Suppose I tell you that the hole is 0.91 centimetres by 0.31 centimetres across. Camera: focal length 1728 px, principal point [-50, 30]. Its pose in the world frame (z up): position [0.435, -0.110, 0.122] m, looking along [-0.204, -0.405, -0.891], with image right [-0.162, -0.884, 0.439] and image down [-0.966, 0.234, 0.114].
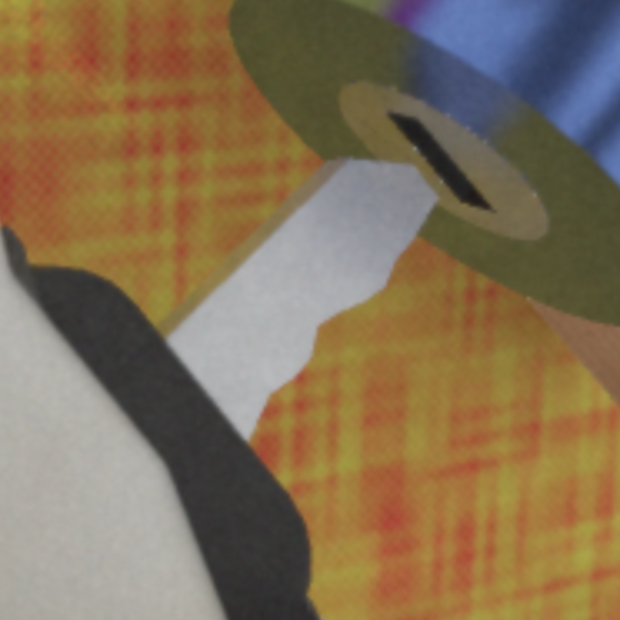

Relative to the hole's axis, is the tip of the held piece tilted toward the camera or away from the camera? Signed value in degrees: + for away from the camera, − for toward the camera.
6

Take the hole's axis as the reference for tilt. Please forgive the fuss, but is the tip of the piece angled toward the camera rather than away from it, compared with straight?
No

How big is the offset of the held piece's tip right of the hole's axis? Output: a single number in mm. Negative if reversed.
-1

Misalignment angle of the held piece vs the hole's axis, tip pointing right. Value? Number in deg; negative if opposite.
7

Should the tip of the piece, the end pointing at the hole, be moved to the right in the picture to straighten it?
No

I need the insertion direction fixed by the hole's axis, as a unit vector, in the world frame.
[0.57, -0.82, 0.00]

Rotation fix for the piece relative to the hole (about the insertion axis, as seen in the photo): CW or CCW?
CW

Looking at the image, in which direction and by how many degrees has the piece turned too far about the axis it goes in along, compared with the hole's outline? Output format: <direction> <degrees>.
counterclockwise 14

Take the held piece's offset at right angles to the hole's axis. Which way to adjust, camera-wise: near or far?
Near.

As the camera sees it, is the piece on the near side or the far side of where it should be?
the far side

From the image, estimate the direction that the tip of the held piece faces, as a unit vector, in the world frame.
[0.43, -0.90, 0.00]

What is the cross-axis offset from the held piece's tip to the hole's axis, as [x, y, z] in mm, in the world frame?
[0.2, 0.1, 1.1]

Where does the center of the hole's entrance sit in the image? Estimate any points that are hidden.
[440, 161]

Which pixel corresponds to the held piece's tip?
[413, 181]

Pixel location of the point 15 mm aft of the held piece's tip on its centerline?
[246, 348]

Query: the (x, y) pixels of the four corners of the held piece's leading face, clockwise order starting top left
[389, 165], [413, 164], [438, 197], [414, 197]

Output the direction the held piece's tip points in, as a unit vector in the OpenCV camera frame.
[0.73, -0.63, 0.28]

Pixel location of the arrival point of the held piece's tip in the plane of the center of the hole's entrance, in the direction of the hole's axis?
[429, 159]

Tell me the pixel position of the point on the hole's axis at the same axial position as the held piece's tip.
[424, 182]
